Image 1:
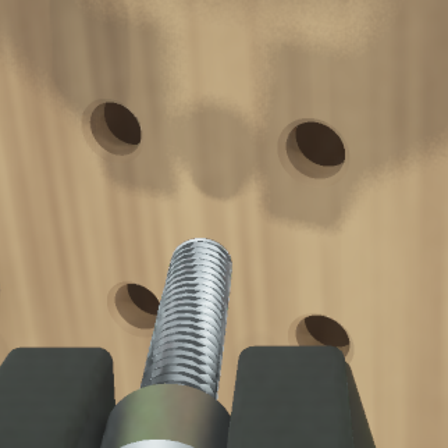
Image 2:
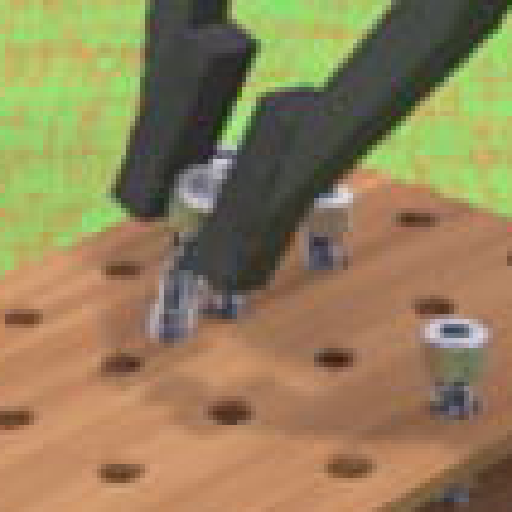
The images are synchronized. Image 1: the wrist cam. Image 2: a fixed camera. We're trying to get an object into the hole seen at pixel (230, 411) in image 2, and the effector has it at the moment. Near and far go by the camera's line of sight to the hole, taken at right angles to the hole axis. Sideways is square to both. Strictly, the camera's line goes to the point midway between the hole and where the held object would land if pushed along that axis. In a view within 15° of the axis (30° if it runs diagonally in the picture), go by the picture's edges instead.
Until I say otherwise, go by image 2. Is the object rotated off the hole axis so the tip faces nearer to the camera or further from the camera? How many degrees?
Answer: Further, 14.5°
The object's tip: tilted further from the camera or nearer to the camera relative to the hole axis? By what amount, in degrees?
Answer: Further, 14.5°
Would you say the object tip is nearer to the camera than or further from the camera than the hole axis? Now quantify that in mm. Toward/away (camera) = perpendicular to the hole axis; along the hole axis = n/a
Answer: Further, 0.6 mm
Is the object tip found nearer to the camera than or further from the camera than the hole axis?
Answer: Further
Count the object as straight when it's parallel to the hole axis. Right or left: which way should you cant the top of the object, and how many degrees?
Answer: Left, 12.9 degrees
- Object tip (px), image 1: [201, 263]
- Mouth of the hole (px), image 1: [313, 153]
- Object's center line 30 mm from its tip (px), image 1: [171, 435]
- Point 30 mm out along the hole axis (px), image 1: [224, 268]
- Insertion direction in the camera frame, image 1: [0.33, -0.37, 0.87]
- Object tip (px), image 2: [167, 331]
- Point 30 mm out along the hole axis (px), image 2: [228, 277]
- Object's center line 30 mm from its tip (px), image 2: [199, 217]
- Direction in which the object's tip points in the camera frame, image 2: [-0.14, 0.73, 0.67]
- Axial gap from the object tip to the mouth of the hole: 18.0 mm
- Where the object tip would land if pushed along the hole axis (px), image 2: [170, 411]
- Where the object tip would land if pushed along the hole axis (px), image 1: [255, 198]
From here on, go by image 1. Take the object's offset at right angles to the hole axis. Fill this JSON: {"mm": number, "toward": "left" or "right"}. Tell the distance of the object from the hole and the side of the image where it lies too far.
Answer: {"mm": 2.4, "toward": "left"}
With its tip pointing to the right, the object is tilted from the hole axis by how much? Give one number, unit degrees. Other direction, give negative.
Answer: -16.0
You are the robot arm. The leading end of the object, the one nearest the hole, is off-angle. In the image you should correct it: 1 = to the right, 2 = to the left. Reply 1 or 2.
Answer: 1
